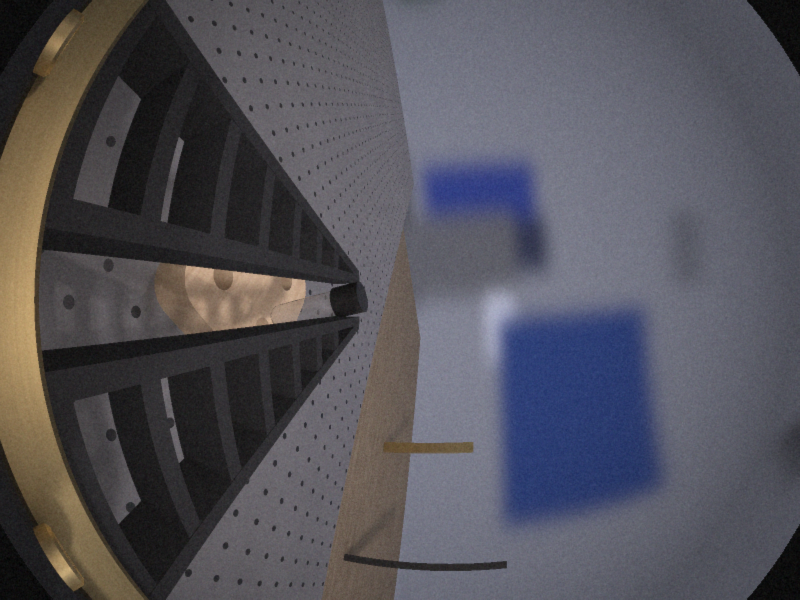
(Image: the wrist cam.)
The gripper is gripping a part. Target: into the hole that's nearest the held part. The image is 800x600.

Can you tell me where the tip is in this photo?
[273, 318]
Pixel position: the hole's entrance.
[262, 329]
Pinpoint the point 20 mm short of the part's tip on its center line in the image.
[318, 307]
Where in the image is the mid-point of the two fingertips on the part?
[346, 299]
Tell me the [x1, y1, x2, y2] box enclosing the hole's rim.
[254, 317, 269, 342]
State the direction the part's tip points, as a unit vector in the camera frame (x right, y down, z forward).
[-0.96, 0.22, 0.17]
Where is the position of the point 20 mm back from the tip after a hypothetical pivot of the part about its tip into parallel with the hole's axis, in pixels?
[319, 316]
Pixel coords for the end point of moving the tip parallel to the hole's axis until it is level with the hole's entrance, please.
[258, 318]
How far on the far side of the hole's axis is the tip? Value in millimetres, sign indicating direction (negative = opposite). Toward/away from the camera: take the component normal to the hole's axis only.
-2.5
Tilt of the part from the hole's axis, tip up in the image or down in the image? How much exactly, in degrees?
Down, 9°
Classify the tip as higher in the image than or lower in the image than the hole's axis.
Higher
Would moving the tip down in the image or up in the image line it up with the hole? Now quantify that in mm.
Down, 4.4 mm
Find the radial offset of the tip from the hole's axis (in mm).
5.1 mm
